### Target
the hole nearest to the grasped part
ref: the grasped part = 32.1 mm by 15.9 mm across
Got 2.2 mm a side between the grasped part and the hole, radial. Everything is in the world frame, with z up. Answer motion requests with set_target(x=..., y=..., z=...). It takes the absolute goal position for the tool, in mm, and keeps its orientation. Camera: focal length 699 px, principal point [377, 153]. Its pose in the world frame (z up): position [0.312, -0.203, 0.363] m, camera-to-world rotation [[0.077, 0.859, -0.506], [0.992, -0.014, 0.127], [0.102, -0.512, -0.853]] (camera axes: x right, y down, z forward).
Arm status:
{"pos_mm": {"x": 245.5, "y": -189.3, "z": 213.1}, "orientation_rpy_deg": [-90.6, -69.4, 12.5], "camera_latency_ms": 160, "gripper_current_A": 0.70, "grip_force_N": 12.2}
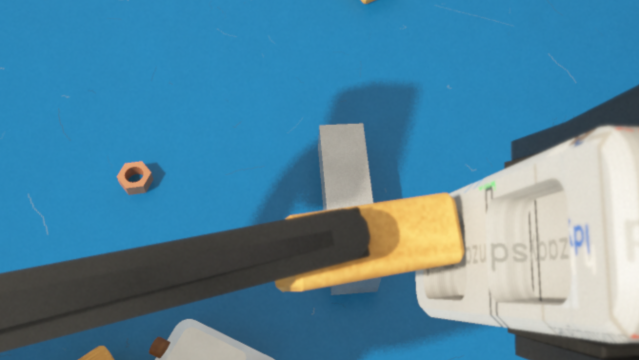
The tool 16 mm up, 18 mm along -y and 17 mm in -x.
set_target(x=228.5, y=-207.3, z=229.1)
